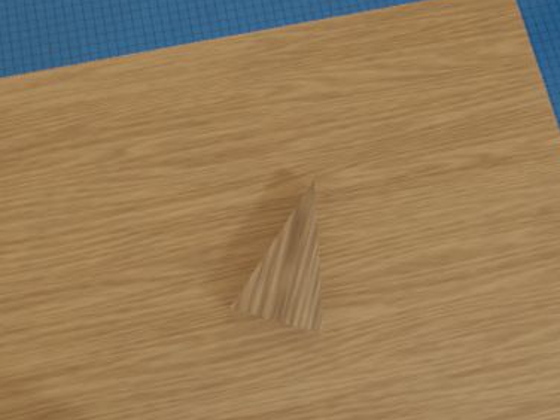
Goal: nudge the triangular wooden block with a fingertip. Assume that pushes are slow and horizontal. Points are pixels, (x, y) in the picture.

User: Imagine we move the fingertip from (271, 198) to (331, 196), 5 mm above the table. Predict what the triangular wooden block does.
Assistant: It slides, and turns clockwise by about 25° (seen from above).
